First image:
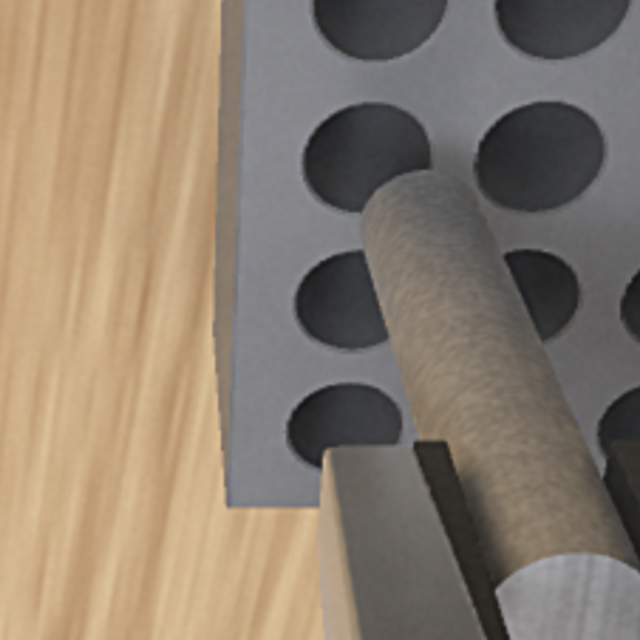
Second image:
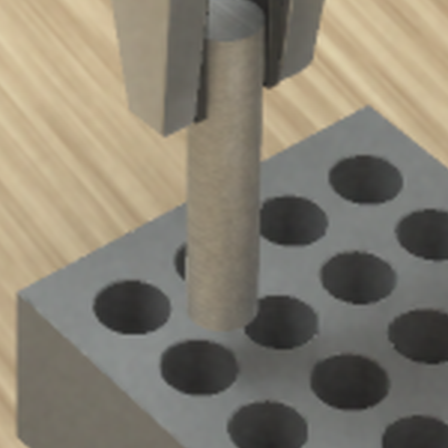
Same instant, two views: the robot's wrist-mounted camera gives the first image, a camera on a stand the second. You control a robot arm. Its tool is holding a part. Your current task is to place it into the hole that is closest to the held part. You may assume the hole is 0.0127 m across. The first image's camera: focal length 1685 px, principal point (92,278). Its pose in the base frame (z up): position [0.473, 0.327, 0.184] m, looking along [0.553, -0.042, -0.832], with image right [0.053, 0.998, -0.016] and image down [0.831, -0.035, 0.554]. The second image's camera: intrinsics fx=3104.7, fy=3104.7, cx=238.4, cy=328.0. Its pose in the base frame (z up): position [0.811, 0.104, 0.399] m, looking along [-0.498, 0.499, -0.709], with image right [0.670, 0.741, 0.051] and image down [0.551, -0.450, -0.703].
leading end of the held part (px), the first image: (420,225)
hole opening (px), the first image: (367,161)
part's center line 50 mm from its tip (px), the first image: (543,558)
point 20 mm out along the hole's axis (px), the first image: (394,270)
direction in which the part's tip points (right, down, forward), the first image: [0.00, -0.49, 0.87]
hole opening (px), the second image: (199,366)
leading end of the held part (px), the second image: (222,307)
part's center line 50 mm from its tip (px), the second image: (225,55)
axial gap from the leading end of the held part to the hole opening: 11.6 mm
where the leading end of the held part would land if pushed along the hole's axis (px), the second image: (218,358)
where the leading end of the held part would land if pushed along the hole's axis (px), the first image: (404,164)
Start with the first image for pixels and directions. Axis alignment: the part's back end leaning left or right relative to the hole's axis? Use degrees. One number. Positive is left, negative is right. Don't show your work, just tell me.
-2.2
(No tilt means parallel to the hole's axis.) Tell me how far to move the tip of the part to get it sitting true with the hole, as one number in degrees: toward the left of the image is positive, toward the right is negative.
-2.2°
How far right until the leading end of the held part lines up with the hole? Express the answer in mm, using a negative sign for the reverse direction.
-3.4
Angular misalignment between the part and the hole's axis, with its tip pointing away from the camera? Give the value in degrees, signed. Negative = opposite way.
4.0
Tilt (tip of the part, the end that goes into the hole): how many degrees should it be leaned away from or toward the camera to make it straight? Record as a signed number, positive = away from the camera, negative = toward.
-4.0°
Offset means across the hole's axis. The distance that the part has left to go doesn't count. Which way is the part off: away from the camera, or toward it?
away
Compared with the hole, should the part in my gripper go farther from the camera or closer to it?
It should go closer to the camera.
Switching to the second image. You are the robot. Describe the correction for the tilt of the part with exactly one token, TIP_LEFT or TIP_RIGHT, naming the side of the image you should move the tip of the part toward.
TIP_LEFT
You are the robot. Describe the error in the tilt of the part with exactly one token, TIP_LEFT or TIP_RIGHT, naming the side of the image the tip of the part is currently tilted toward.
TIP_RIGHT
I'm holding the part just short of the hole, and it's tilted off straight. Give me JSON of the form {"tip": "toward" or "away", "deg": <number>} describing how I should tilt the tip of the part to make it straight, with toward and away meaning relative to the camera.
{"tip": "away", "deg": 3.9}
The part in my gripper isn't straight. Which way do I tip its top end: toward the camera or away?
Toward the camera.
